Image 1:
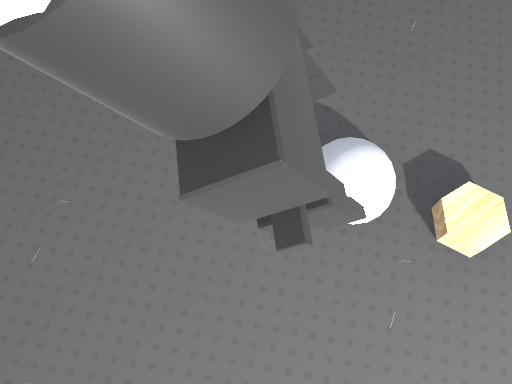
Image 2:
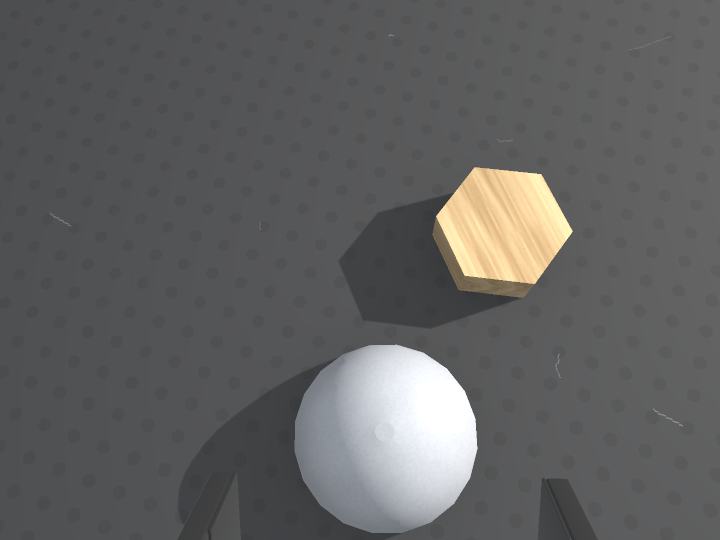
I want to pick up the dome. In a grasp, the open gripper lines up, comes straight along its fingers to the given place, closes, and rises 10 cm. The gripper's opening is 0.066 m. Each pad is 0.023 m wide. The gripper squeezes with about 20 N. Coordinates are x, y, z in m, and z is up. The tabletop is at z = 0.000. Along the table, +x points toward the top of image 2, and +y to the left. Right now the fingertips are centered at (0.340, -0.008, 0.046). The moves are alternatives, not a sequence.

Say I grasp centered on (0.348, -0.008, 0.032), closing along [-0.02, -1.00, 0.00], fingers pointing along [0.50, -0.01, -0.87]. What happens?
The fingers miss it, and close on air.

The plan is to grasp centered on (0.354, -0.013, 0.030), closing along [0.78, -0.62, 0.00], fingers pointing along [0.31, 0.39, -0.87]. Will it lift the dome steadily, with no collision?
No.

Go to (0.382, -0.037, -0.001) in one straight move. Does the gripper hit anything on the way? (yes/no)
yes
